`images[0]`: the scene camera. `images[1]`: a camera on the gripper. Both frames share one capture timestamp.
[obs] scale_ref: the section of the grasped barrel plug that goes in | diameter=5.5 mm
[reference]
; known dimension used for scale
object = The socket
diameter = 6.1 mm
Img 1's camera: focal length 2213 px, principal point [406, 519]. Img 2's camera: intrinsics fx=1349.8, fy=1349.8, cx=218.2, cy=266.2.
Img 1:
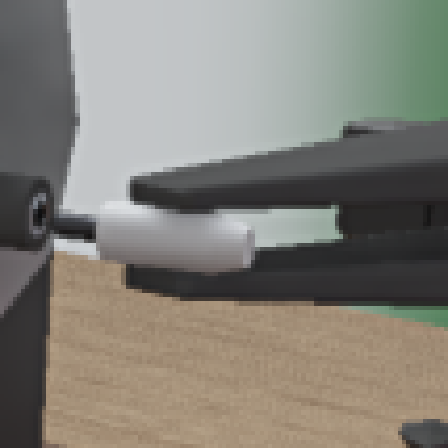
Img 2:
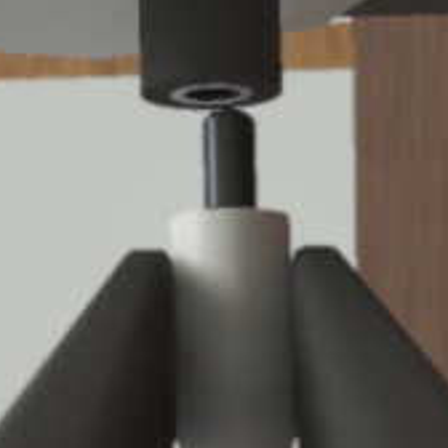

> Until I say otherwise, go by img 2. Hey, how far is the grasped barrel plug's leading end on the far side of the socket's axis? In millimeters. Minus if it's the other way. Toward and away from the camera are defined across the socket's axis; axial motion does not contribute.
-2.1
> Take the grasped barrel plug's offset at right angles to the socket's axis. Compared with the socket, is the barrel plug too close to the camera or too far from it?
Too close
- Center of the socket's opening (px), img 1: [39, 214]
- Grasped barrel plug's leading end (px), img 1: [55, 224]
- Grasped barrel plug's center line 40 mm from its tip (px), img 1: [246, 247]
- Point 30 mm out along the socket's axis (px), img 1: [181, 233]
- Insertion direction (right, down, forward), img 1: [-0.97, -0.15, 0.21]
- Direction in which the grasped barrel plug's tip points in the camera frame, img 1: [-0.97, -0.14, 0.20]
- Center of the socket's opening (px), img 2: [211, 94]
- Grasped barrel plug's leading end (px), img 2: [228, 113]
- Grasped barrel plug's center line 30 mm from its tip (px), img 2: [235, 403]
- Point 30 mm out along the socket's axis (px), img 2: [220, 378]
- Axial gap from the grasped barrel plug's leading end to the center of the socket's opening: 2.6 mm
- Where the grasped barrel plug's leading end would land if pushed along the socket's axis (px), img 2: [228, 88]
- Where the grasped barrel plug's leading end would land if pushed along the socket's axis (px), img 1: [42, 222]
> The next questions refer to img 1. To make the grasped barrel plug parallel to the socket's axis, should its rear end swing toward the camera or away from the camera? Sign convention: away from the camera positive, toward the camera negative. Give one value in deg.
-1
